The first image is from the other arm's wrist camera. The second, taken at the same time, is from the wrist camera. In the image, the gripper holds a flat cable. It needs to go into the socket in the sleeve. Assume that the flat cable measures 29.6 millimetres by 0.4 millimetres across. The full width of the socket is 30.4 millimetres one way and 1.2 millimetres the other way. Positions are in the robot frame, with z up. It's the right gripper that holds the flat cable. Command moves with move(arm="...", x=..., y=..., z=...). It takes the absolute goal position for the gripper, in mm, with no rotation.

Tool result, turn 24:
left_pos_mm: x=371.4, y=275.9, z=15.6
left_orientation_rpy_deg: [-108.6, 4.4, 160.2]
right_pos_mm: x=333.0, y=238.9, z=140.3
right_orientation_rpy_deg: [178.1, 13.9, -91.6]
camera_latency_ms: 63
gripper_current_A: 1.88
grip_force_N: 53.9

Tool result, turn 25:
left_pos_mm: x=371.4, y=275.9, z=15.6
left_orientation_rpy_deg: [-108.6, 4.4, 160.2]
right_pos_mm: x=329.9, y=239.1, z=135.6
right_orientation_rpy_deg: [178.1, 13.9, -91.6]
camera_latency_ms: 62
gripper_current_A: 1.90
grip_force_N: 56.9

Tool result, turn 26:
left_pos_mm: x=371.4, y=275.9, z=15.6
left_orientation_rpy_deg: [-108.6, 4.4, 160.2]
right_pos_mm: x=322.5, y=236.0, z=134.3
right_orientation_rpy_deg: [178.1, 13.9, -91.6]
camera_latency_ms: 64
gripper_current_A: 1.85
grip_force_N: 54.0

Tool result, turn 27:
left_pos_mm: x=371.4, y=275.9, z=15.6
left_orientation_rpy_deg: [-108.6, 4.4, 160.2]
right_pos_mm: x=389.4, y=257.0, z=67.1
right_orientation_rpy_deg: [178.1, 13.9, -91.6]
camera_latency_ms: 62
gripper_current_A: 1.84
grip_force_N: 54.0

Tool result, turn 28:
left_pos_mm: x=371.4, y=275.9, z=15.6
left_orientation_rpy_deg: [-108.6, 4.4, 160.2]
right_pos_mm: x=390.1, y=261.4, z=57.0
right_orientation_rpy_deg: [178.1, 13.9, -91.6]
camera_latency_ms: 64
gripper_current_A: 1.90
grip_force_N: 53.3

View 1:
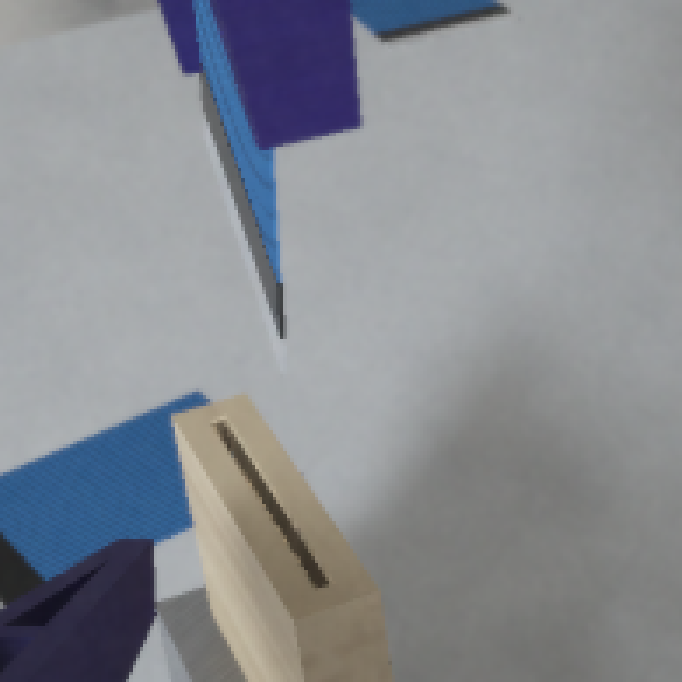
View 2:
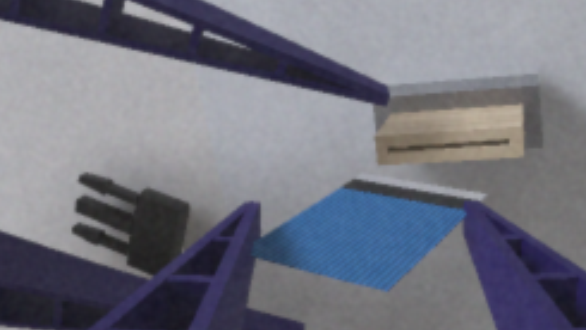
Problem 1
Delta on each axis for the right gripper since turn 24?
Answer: x=57.1, y=22.5, z=-83.3
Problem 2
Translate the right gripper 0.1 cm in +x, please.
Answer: move(arm="right", x=391.1, y=261.4, z=57.0)
